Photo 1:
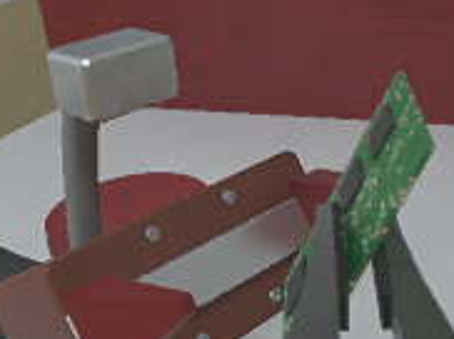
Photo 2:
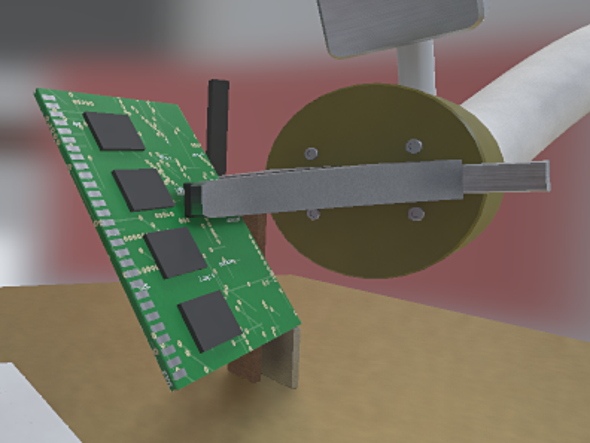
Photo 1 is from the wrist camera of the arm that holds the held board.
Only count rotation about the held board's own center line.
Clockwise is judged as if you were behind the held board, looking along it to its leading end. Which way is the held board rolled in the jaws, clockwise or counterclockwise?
Clockwise
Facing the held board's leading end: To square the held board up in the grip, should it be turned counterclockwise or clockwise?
Clockwise
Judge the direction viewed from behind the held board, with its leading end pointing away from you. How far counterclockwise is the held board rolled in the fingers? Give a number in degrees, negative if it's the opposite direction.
-29
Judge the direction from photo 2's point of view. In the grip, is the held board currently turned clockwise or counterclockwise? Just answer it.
Counterclockwise
